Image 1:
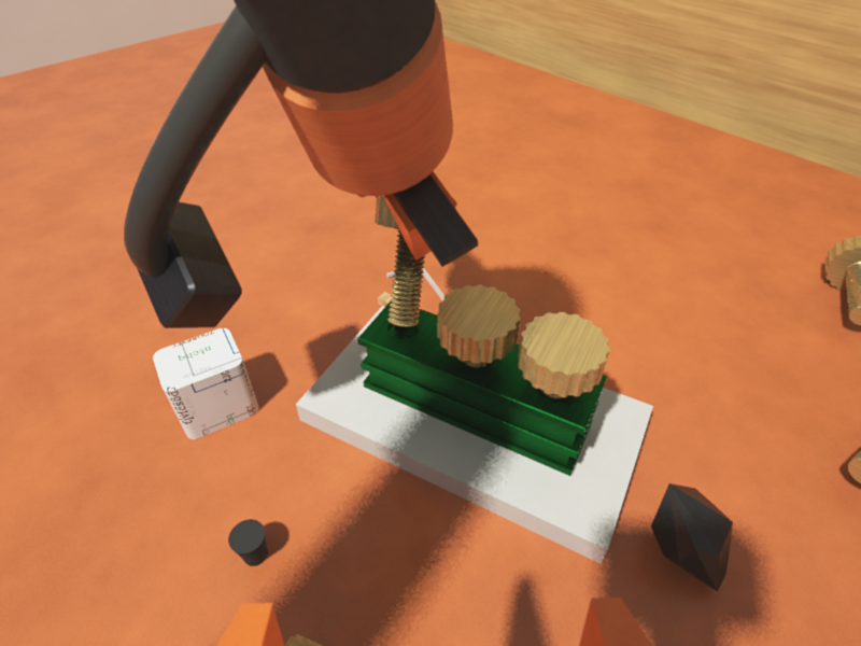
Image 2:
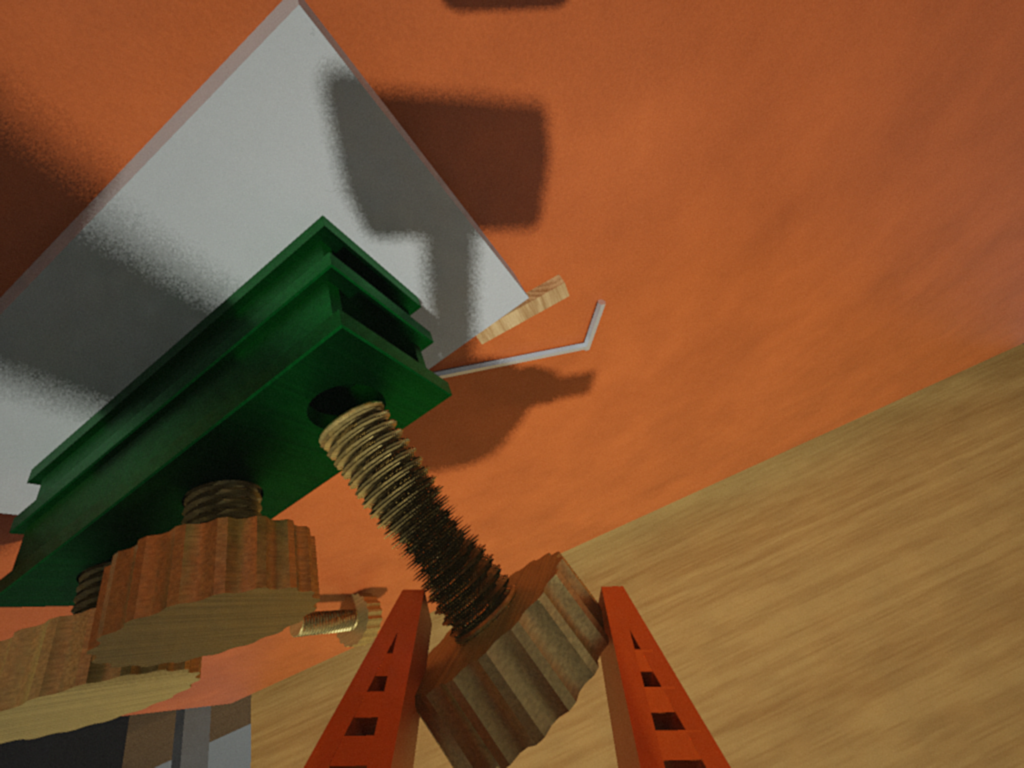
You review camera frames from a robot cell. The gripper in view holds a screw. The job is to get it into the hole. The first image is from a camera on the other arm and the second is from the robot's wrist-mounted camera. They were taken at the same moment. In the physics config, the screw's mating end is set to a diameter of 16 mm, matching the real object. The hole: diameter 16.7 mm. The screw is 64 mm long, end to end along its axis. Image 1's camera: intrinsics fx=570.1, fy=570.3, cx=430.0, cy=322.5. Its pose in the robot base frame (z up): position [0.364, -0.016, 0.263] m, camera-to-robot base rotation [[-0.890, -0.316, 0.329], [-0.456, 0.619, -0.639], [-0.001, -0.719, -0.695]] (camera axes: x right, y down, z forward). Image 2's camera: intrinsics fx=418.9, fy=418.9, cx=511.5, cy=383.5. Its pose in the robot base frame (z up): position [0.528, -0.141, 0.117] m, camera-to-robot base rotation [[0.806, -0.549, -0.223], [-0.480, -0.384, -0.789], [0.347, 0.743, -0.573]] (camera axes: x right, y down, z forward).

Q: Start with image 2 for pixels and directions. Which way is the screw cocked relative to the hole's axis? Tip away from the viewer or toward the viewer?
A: Toward

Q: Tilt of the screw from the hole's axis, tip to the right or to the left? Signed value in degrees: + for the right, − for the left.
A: -23

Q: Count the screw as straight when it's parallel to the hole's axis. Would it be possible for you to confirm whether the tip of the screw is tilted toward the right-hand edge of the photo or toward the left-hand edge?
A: It is tilted toward the left-hand edge.

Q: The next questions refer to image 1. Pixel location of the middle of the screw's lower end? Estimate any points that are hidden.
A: (403, 322)

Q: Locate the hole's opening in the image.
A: (403, 327)

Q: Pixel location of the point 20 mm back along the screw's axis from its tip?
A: (407, 284)

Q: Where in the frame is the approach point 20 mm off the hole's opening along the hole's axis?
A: (402, 299)

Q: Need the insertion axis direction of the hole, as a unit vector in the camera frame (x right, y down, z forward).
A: [0.00, 0.72, 0.69]

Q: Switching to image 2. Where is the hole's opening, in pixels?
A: (347, 408)

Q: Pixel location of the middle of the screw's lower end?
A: (351, 421)

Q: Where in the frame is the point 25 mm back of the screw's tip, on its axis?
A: (416, 514)

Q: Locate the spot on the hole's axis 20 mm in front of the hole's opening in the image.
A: (360, 487)

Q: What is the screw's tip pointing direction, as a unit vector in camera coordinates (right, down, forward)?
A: [-0.62, -0.77, 0.16]

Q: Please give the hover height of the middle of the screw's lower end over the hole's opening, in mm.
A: 4

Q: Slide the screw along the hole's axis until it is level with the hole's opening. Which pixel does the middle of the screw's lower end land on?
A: (349, 409)

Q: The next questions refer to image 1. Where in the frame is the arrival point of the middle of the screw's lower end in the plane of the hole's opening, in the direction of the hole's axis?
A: (403, 327)
